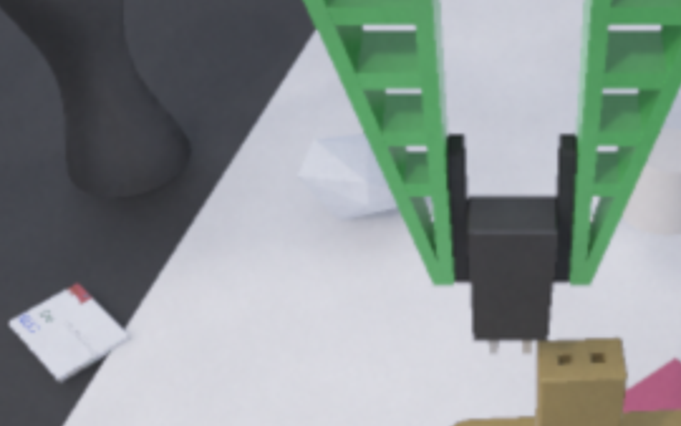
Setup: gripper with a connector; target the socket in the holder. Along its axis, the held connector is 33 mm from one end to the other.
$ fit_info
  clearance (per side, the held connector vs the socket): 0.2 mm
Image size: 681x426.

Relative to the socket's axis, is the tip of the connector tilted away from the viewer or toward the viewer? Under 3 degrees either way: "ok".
away

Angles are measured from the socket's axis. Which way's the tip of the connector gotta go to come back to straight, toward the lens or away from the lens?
Toward

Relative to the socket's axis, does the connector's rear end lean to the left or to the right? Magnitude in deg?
right, 1.6 degrees

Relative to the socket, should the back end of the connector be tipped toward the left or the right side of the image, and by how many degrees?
Toward the left side, 1.6 degrees

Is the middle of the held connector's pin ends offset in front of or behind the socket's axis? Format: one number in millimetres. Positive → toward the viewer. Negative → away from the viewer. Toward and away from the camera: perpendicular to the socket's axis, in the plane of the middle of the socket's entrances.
-0.9
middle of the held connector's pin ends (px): (510, 349)
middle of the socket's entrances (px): (581, 357)
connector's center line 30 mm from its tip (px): (512, 228)
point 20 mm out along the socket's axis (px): (588, 264)
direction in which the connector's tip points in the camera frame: [-0.01, 0.47, 0.88]
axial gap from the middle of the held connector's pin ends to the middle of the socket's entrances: 0.3 mm
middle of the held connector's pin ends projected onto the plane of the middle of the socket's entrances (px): (510, 351)
